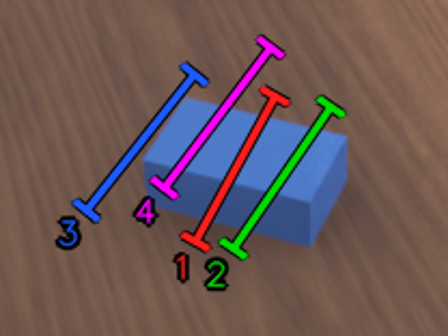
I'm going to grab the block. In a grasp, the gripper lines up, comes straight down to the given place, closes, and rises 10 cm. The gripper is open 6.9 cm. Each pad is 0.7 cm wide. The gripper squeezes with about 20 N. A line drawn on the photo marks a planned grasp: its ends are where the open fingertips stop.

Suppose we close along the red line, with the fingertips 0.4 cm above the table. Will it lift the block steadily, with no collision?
Yes
